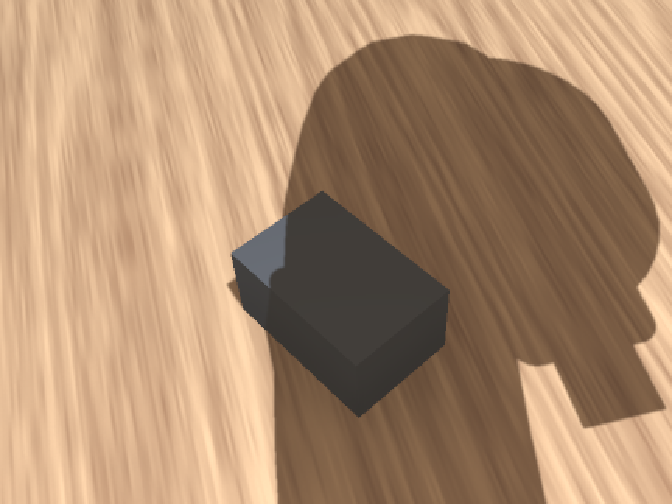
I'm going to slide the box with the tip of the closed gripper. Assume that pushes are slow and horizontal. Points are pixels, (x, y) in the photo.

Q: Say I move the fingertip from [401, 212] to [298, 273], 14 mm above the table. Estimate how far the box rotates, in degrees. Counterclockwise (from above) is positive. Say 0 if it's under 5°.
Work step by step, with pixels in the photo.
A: In the photo, it goes mostly left.
The center of mass is at [339, 299].
The push's line passes above the center of mass.
Pushing left, above the center of mass, turns it counterclockwise.
Answer: 36
